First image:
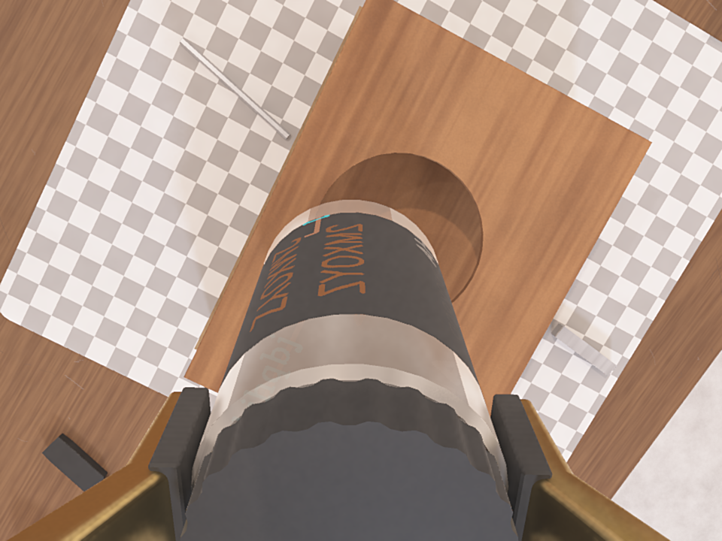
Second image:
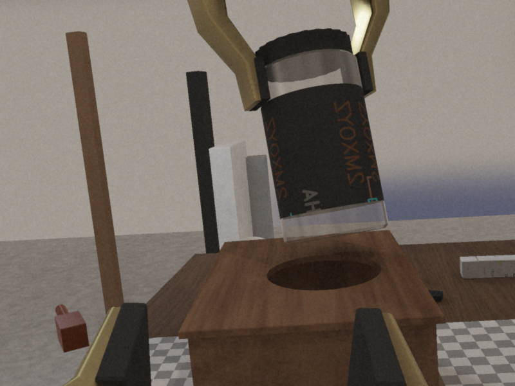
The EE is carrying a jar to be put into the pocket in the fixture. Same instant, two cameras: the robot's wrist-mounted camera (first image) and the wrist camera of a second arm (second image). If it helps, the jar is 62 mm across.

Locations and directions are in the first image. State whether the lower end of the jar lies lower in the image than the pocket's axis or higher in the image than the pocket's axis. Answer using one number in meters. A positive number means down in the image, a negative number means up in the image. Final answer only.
+0.0138
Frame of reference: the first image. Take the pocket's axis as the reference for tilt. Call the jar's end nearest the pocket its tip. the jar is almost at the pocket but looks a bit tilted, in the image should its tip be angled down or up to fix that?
its tip should be angled down.
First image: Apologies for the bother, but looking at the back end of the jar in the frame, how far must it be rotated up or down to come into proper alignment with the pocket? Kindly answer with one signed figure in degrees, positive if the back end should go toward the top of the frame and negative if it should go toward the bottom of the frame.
+15°
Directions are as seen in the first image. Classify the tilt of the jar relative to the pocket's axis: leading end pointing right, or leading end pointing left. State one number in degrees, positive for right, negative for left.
+1
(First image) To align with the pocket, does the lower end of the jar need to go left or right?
Right
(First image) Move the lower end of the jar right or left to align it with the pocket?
Right
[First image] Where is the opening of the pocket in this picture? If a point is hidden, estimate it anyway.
[398, 239]
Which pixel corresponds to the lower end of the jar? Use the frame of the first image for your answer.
[351, 282]
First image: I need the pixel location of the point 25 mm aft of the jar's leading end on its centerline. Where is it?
[351, 315]
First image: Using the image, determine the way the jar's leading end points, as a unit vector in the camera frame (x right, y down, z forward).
[-0.01, -0.40, 0.92]
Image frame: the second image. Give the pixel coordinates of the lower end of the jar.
[336, 236]
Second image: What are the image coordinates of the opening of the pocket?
[323, 271]
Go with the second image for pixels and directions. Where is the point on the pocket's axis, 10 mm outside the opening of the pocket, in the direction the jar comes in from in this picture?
[321, 253]
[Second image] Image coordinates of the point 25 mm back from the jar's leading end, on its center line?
[328, 194]
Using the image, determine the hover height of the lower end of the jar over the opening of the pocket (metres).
0.0144
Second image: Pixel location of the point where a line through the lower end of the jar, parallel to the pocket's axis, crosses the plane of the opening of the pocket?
[338, 259]
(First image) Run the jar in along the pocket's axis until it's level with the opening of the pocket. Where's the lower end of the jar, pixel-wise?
[350, 276]
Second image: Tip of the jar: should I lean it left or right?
Left.
